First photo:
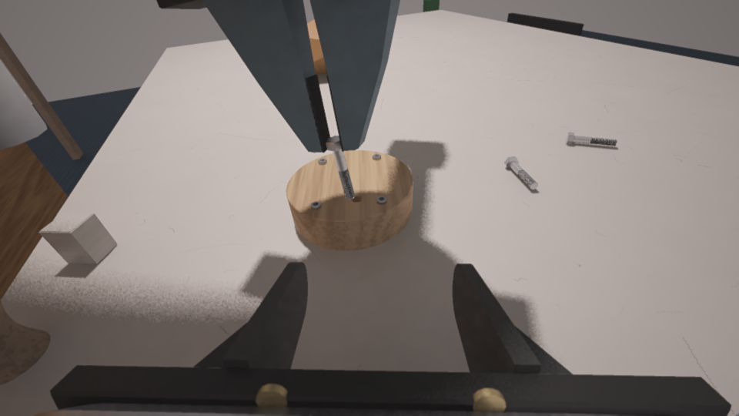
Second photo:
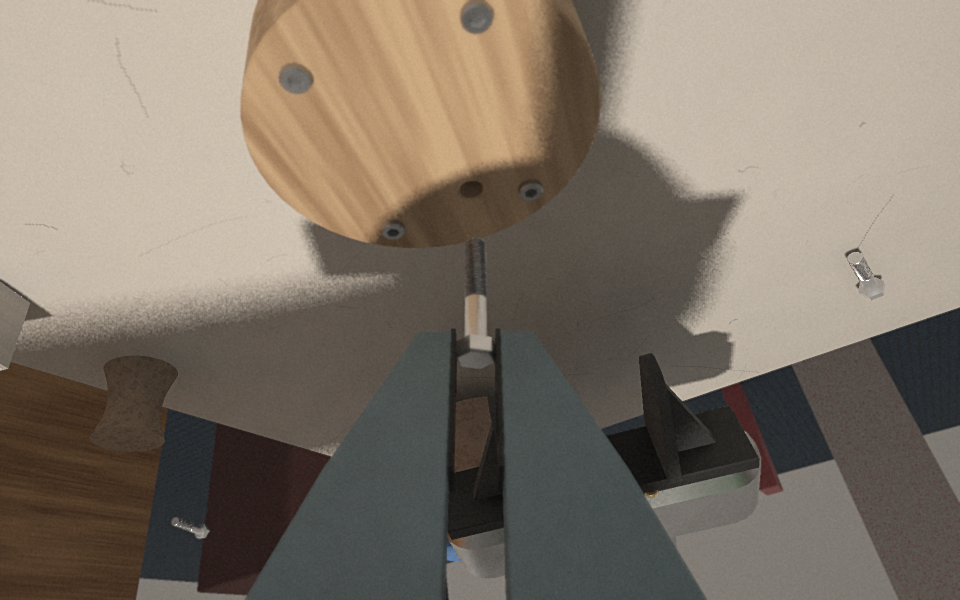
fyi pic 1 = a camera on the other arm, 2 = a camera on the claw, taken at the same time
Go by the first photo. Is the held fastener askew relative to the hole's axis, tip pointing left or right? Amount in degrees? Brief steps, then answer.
Tip at (350,196)
30 mm back along its center line: (335,140)
If it were straight, that would be at (342,140)
The difference has a component of 7.8 px left
At about 2.31 px/mm, that's 7.8 / 2.31 = 3.4 mm
Its back end leans asin(3.4 / 30) = 7° that way, so its tip points right
So: Right, 7 deg
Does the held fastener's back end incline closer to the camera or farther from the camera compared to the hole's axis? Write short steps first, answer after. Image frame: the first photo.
If it were straight, the held fastener would be seen about 54° from end-on
It's seen about 57° from end-on
Its back end leans 57 - 54 = 3° farther from the camera, so its tip points closer to the camera
So: Farther
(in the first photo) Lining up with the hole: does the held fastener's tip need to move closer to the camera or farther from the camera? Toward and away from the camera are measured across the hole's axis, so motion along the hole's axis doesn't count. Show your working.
The first photo: tip at (350,196), hole at (356,198)
The second photo: tip at (475,243), hole at (471,191)
Let g be the gap along the axis, d the offset away from the first photo's camera, and s the offset to the right in the first photo
s ≈ -3.2 mm
In the first photo it looks 1.2 mm out along the axis: 0.81 g + 0.59 d + 0.01 s = 1.2
In the second photo it looks 12.0 mm out along the axis: 0.73 g - 0.66 d - 0.17 s = 12.0
Solving: g = 7.8 mm, d = -8.7 mm
So: Farther
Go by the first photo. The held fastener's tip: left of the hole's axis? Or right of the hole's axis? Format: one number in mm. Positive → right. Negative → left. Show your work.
Tip at (350,196), hole at (356,198)
Gap along the axis ≈ 7.9 mm
Pushed straight in, it lands at (351,209)
Its miss has a component of 6.2 px left
Scale that way ≈ 1.94 px/mm
Offset = 6.2 / 1.94 = 3.2 mm
So: -3.2
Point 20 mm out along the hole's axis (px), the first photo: (352,165)
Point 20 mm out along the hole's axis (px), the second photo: (482,260)
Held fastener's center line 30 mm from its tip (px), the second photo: (475,357)
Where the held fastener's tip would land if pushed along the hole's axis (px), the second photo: (471,218)
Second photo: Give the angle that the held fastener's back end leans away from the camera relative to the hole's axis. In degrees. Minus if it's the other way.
-1
